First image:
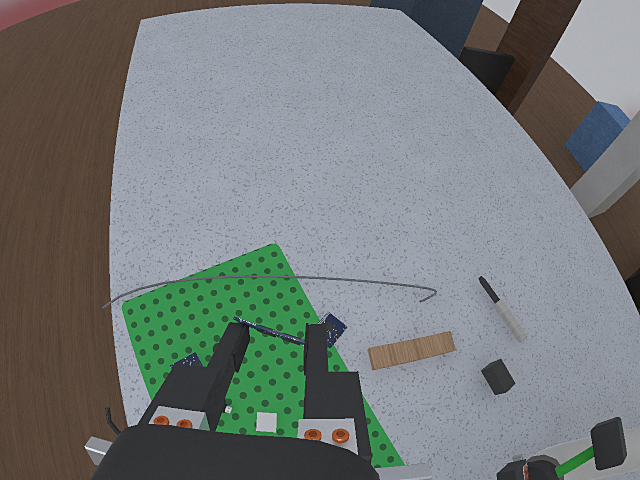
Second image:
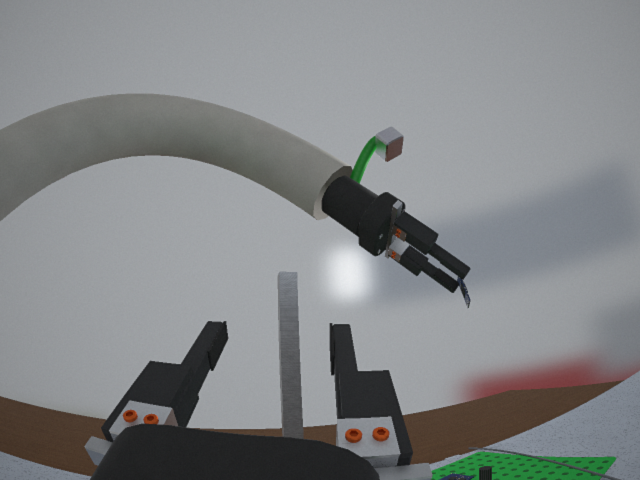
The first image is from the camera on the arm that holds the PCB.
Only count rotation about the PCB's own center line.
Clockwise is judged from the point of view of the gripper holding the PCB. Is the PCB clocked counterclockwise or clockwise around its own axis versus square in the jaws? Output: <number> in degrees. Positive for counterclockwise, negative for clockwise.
-17.2
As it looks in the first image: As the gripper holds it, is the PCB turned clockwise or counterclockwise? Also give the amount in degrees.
Clockwise, 17.2 degrees
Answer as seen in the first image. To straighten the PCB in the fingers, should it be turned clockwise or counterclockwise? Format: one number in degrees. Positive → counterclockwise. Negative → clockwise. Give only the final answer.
17.2
